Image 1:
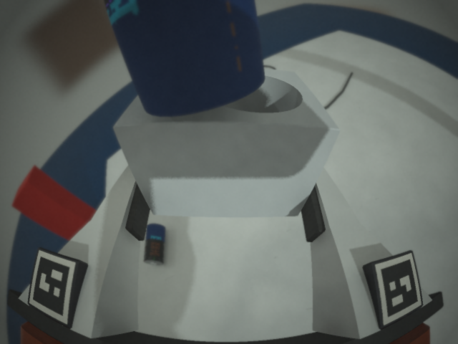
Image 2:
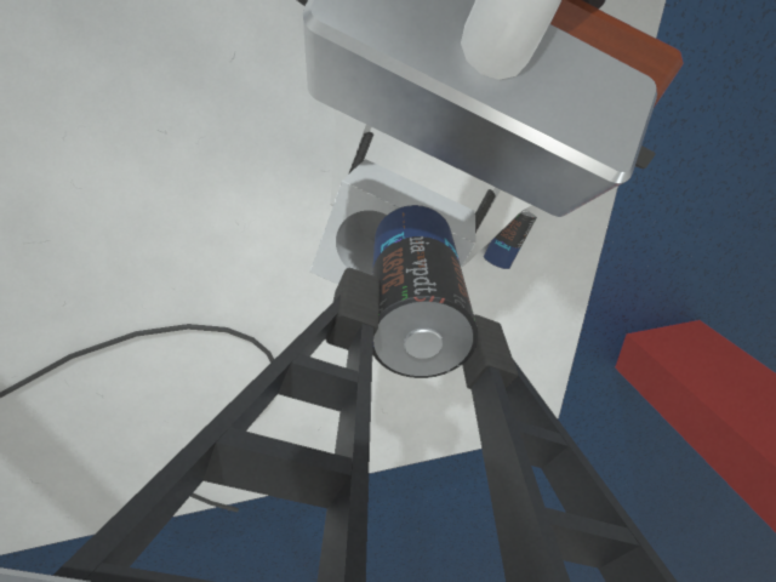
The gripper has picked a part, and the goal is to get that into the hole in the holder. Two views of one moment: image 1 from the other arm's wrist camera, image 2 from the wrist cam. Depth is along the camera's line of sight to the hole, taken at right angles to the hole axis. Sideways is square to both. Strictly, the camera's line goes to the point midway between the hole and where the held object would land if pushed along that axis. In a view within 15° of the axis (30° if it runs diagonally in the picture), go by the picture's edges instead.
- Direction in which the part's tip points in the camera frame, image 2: [0.00, -0.58, 0.82]
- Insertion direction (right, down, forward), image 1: [-0.03, 0.67, 0.74]
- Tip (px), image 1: (202, 86)
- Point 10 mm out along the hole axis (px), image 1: (257, 53)
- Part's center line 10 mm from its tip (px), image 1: (191, 41)
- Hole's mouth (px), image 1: (253, 88)
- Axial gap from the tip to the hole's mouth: 4.8 mm
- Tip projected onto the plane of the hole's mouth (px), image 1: (203, 106)
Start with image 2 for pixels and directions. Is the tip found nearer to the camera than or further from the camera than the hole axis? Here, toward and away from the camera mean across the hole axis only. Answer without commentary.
Nearer
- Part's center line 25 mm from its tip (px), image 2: (417, 282)
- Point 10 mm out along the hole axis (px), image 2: (365, 257)
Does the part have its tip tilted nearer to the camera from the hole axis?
Yes
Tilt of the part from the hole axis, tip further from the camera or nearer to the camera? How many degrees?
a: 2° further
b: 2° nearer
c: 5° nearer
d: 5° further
b
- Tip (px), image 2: (413, 240)
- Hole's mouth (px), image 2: (371, 246)
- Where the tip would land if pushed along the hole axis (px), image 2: (414, 235)
